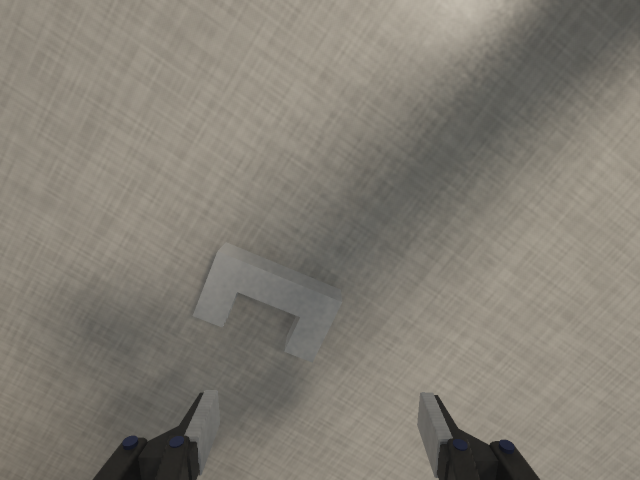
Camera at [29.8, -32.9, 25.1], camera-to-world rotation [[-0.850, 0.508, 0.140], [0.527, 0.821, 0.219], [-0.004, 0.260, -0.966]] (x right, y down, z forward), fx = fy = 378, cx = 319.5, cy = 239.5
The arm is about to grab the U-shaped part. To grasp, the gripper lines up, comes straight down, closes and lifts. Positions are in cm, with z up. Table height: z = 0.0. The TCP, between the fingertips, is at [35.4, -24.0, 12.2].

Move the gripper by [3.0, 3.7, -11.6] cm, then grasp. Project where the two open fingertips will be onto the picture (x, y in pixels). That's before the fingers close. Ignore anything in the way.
[256, 352] and [365, 354]

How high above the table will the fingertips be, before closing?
0.6 cm

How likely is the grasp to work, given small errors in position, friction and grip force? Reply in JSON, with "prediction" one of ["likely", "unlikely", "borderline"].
{"prediction": "unlikely"}
